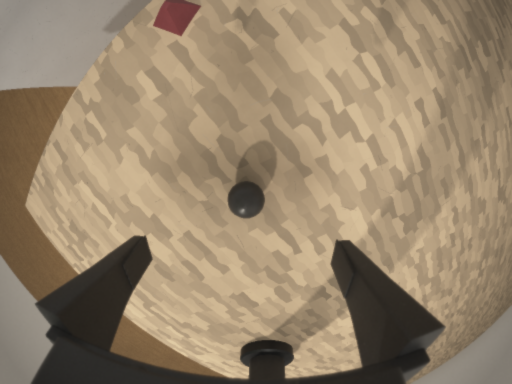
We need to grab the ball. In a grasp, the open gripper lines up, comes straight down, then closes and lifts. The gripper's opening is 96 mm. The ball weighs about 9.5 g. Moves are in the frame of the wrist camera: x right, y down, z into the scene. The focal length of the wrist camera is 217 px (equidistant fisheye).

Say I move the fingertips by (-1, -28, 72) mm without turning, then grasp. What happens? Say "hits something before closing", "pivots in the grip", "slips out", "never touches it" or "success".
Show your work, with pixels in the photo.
Open fingertips: (187, 193) and (302, 194)
Their height above the table: 18 mm
Way in: clear.
The fingers overlap it by 13 mm from their tips.
Width at the pads: 30 mm
Once gripped, the pads press on it about 10° from head-on.
Weight: about 9.5 g
Center of mass: (246, 199), 6 mm horizontally from the middle of where it's gripped
The pads can hold that.
Answer: success

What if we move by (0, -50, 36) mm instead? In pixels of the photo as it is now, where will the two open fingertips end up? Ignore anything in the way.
(172, 161) and (315, 161)

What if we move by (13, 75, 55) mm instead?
(204, 315) and (317, 316)

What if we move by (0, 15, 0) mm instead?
(151, 273) and (331, 279)

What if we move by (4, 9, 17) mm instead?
(169, 255) and (328, 259)

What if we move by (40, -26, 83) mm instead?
(236, 196) and (342, 197)

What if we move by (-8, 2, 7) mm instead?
(144, 246) and (314, 252)

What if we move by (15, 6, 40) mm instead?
(195, 243) and (332, 244)

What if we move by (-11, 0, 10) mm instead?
(141, 242) and (307, 248)
